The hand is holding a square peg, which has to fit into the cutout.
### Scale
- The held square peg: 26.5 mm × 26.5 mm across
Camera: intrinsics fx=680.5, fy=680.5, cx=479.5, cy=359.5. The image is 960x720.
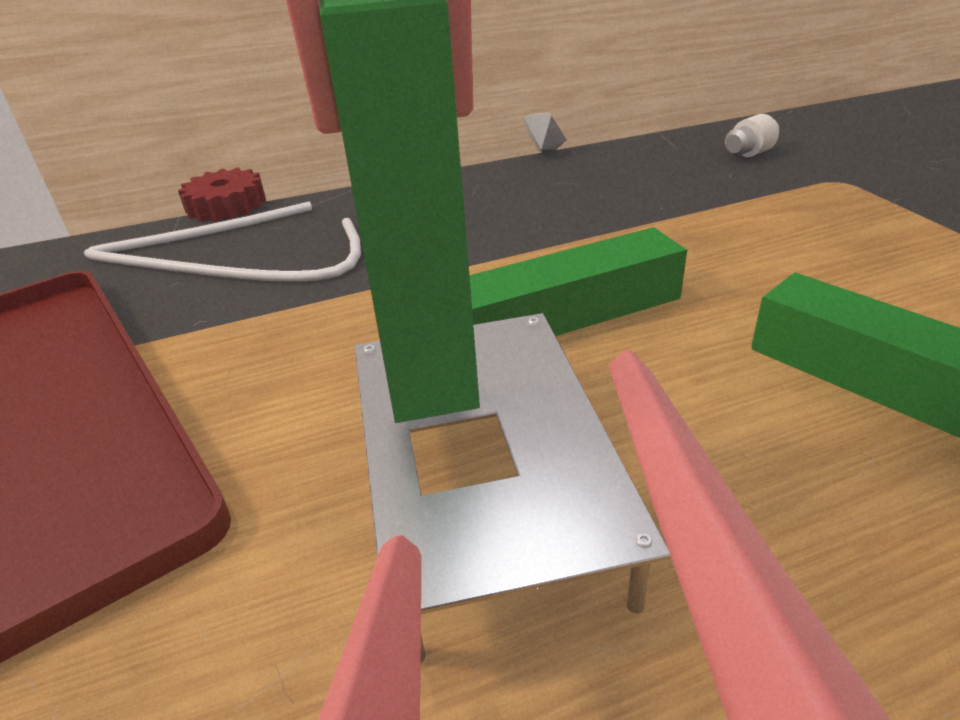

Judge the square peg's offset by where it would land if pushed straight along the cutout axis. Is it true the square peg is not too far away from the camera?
No
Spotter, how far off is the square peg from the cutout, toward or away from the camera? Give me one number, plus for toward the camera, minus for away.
-17.8 mm
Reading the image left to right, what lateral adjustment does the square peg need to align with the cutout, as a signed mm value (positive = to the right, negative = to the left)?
+7.0 mm
